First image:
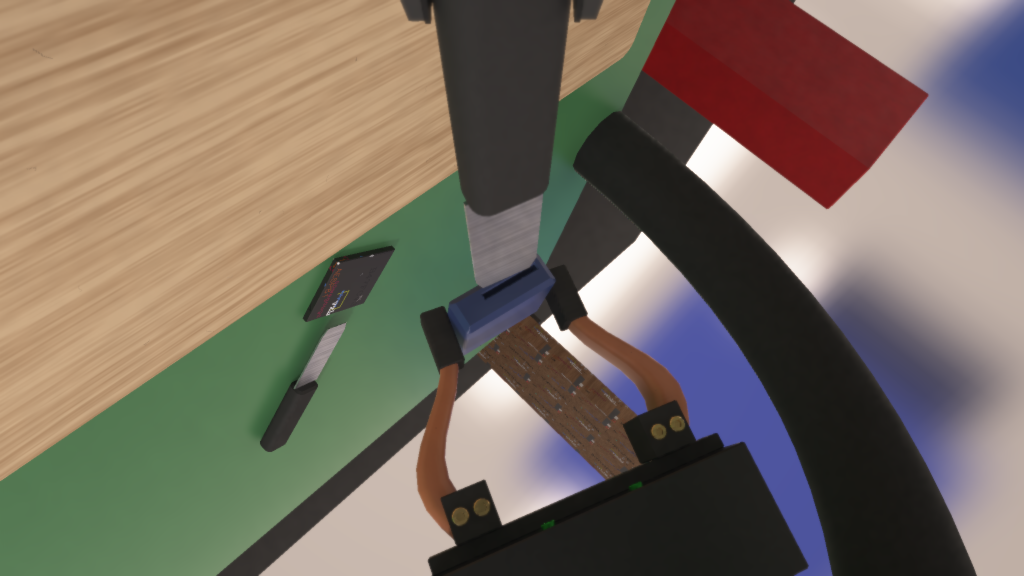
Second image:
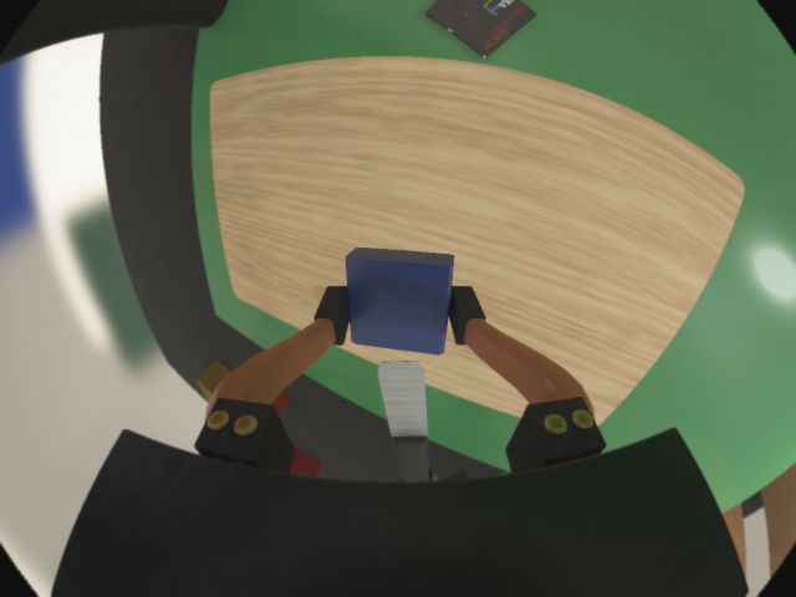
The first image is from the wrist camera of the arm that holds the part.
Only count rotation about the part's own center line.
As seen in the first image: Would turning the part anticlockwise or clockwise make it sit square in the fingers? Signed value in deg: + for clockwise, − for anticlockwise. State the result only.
25
